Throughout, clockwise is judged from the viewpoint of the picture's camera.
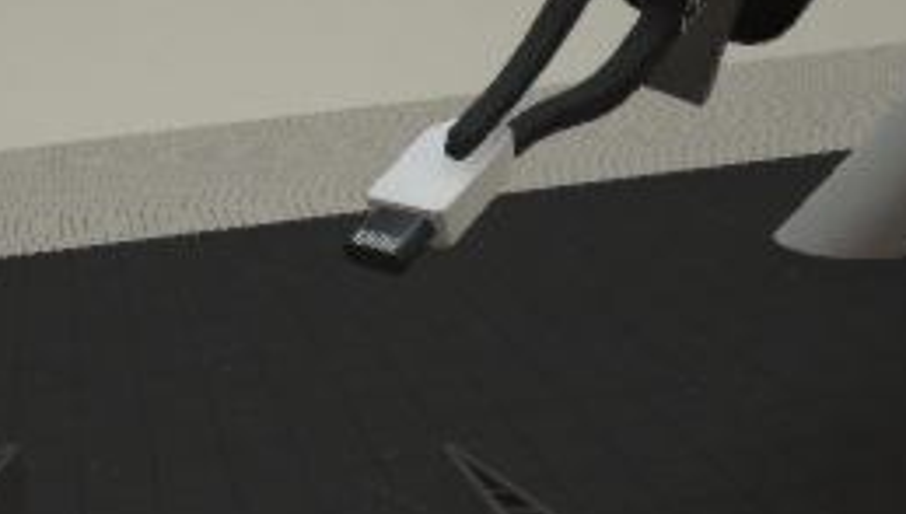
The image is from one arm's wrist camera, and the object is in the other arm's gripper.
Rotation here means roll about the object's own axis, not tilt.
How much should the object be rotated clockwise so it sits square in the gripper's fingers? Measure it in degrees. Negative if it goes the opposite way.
+15

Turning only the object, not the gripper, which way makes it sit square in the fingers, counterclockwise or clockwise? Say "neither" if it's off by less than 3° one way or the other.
clockwise
